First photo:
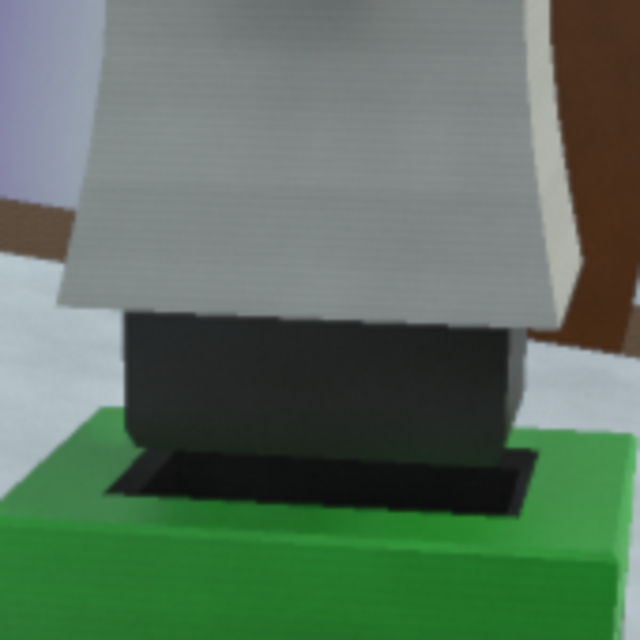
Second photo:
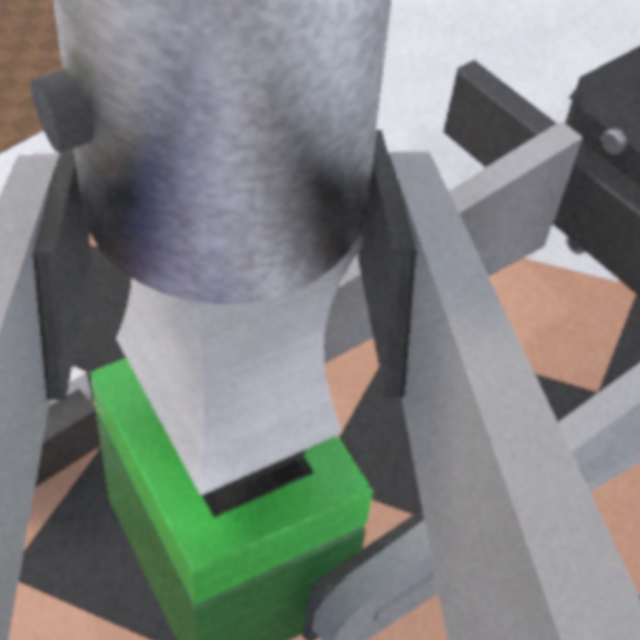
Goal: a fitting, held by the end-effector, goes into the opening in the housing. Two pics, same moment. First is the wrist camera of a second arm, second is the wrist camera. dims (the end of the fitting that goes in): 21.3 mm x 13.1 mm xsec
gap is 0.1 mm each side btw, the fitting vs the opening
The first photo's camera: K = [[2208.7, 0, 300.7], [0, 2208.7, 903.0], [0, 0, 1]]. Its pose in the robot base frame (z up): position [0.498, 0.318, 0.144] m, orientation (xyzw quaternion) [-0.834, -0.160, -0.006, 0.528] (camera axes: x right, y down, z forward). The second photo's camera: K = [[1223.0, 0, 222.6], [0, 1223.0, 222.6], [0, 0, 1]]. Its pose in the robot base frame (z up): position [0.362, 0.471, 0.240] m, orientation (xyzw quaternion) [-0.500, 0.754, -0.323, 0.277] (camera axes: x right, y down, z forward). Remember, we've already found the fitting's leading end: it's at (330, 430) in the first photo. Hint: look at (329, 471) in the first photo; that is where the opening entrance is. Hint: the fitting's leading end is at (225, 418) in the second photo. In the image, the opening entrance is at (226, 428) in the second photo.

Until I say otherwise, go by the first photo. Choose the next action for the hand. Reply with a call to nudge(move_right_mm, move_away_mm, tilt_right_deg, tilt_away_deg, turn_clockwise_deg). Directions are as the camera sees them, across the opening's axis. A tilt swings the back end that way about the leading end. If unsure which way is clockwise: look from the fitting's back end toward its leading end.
nudge(0.0, 0.0, 0, 0, 0)

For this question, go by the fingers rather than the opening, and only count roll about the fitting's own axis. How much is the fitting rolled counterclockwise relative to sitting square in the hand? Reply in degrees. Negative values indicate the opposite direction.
26.0

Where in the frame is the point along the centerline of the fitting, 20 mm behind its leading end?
(336, 64)

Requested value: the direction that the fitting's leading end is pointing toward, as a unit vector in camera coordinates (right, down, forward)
[-0.01, 0.90, 0.44]

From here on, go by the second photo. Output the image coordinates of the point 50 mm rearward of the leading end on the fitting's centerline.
(223, 165)

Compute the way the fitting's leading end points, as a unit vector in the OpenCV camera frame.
[0.01, 0.67, 0.74]

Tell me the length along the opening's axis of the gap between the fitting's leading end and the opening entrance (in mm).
2.4 mm

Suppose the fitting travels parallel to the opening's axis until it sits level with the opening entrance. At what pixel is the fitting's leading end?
(225, 428)

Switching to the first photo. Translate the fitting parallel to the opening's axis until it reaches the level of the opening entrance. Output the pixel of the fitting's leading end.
(330, 471)
